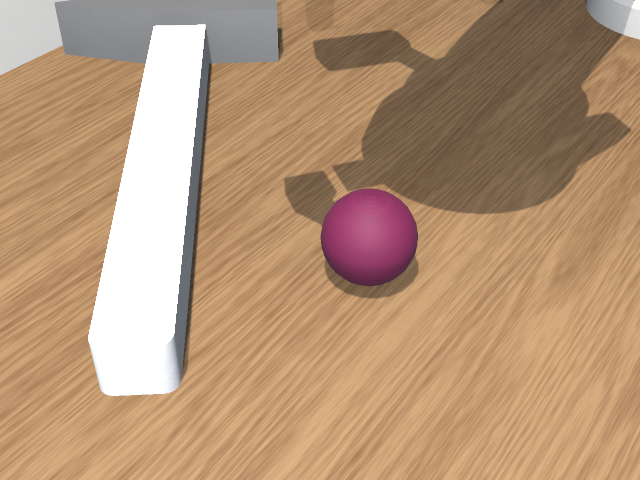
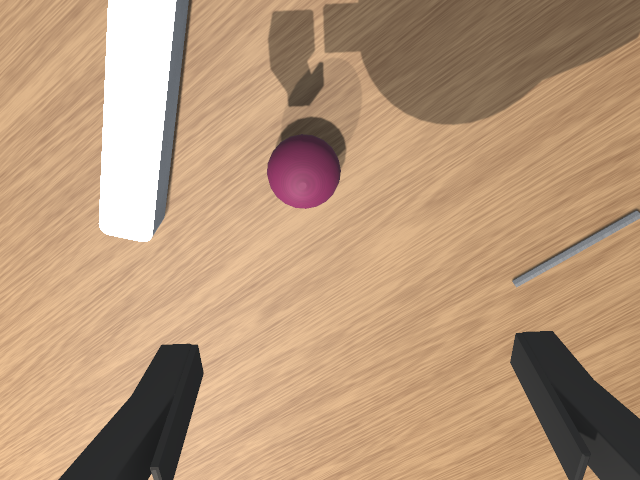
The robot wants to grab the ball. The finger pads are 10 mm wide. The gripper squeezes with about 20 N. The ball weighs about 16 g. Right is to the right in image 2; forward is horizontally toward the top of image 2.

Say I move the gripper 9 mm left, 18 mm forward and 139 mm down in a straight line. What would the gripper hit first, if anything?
Nothing
